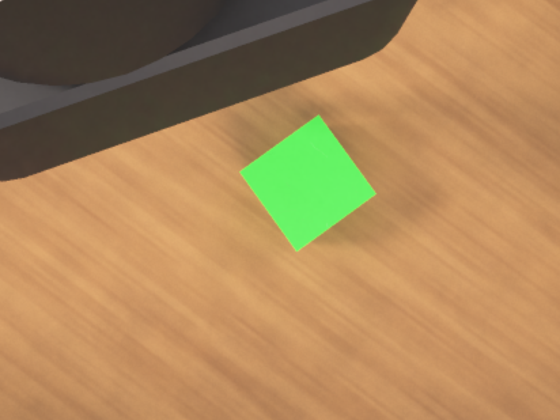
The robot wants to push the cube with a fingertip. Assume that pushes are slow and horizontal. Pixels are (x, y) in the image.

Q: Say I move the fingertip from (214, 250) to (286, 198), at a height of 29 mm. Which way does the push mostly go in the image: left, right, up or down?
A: right

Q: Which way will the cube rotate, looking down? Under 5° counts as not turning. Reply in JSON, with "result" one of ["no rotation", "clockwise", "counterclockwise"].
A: {"result": "no rotation"}
